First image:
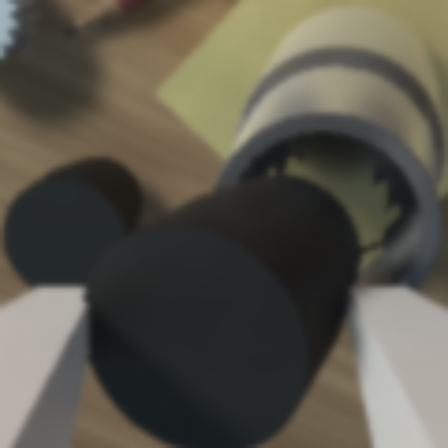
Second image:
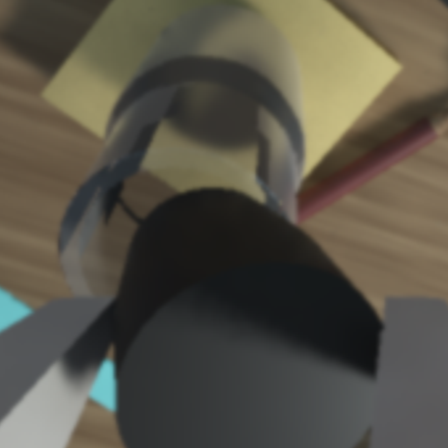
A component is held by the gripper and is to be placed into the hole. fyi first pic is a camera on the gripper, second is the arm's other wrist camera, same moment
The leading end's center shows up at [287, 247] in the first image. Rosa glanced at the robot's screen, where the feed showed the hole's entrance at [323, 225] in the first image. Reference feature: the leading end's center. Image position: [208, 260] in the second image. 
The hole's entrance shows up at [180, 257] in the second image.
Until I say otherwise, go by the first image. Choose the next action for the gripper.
Swing the component's tail end 13° to the right and 5° nearer to the camera, pivoting on its leading end. Shift the component 4.9 mm to the right and 3.3 mm nearer to the camera. Then slide it straight in.
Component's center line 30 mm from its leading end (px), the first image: [216, 317]
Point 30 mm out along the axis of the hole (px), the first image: [309, 289]
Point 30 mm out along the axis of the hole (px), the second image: [155, 357]
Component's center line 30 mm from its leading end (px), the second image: [246, 350]
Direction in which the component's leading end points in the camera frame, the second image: [-0.39, -0.36, 0.85]
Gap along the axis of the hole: 6.0 mm
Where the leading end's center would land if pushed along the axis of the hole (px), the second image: [211, 244]
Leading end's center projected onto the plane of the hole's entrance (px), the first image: [290, 236]
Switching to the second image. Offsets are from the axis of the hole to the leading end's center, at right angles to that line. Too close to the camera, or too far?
Too close.
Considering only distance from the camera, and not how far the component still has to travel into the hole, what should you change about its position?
Move it farther from the camera
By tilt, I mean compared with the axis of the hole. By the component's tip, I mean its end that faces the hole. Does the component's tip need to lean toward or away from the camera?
It needs to lean toward the camera.
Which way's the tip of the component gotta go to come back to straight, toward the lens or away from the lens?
Toward
